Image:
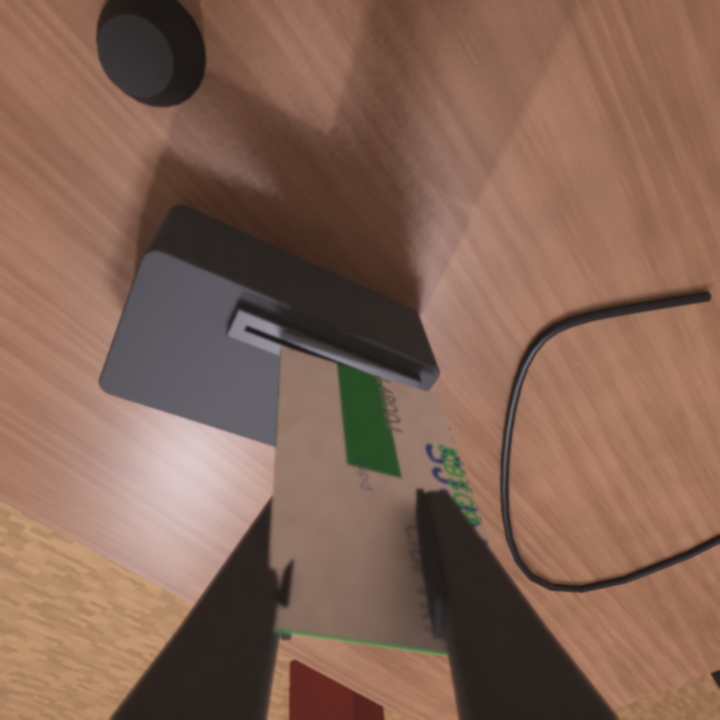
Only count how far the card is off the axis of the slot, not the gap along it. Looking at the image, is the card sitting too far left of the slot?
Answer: No
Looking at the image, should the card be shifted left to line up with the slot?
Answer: Yes
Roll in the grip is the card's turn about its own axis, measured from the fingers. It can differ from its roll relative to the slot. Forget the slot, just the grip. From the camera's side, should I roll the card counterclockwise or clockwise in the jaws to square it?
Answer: counterclockwise
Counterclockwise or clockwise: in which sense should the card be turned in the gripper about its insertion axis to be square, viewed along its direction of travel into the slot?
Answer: Counterclockwise
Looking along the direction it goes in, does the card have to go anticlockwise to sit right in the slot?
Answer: No
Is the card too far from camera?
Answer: Yes
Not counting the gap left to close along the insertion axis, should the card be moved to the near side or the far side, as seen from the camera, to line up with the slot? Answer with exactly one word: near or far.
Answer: near
